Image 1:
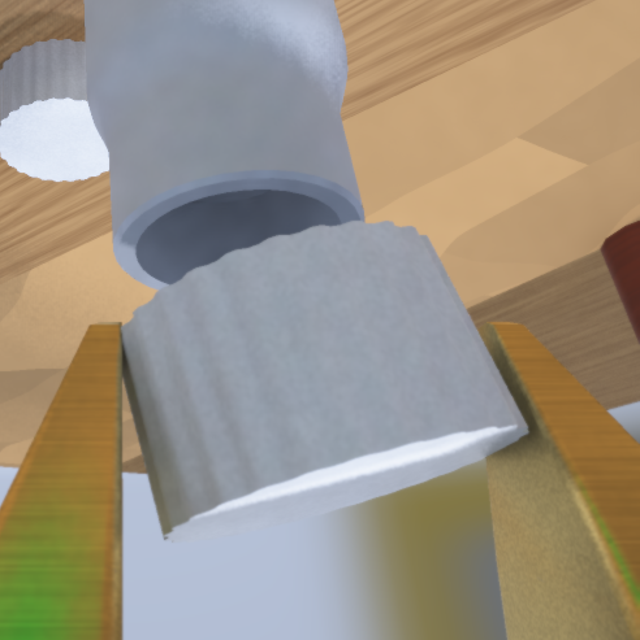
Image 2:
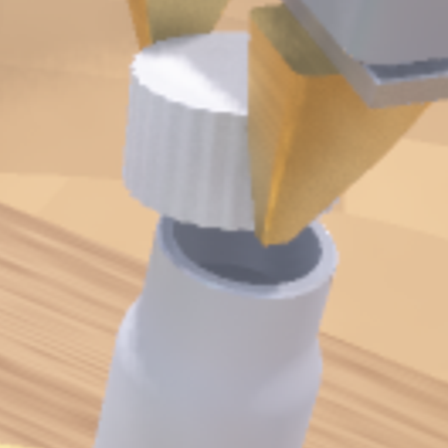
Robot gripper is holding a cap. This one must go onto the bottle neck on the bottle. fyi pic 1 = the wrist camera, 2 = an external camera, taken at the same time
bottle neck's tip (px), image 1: (237, 246)
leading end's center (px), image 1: (271, 311)
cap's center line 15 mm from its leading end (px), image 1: (311, 417)
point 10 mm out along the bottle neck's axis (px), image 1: (245, 307)
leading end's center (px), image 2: (230, 184)
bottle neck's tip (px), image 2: (247, 239)
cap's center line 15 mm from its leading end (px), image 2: (238, 115)
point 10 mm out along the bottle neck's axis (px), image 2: (256, 199)
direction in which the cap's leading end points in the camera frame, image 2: [-0.01, 0.87, 0.49]
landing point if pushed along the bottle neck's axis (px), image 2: (218, 236)
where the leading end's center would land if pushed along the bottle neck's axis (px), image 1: (258, 227)
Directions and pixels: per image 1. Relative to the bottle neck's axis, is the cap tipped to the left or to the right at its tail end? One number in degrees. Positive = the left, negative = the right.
-11
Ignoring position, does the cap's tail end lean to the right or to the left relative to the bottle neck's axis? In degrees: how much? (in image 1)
11° right
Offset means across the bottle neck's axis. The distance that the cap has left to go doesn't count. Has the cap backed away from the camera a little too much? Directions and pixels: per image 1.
No
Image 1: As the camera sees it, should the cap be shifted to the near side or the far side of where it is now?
the far side
